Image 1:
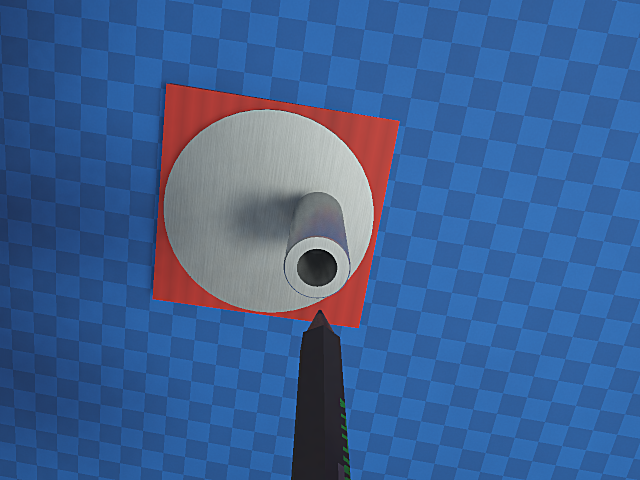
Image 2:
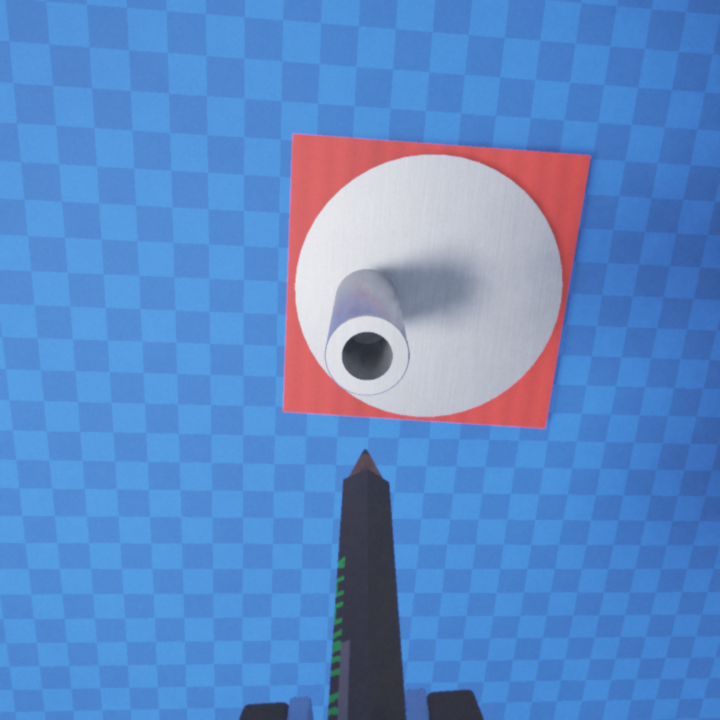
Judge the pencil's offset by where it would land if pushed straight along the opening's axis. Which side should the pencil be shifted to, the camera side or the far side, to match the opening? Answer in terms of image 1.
The far side, 5.1 mm.

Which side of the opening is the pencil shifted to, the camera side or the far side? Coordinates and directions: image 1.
The camera side, 5.1 mm.

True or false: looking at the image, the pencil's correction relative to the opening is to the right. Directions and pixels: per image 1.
False

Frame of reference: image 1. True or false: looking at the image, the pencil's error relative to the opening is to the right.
True
